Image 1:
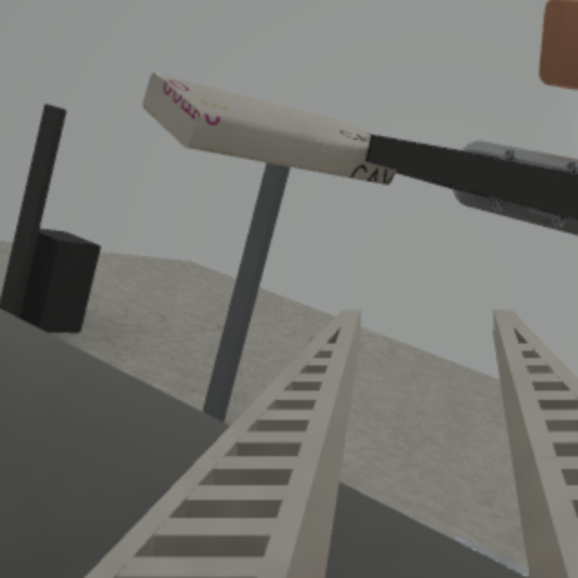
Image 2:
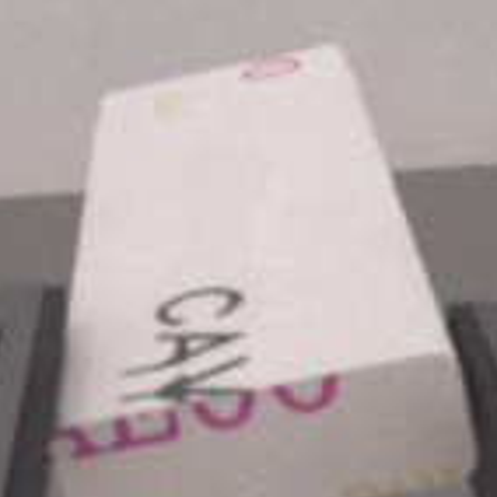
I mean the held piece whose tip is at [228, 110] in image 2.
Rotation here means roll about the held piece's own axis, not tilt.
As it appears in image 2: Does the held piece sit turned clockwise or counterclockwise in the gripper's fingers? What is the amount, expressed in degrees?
Counterclockwise, 15.7°
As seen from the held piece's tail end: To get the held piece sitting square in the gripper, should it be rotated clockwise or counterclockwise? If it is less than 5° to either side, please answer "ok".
Clockwise
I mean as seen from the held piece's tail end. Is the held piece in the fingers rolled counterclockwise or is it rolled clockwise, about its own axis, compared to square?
Counterclockwise
